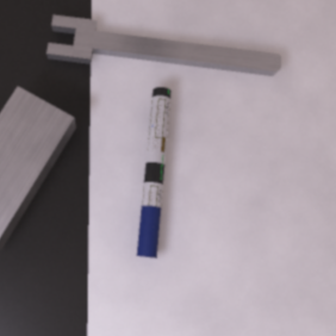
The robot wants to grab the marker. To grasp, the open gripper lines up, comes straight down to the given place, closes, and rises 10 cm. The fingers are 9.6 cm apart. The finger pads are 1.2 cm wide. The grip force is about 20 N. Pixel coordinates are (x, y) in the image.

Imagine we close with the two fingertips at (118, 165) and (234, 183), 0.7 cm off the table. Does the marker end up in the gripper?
Yes
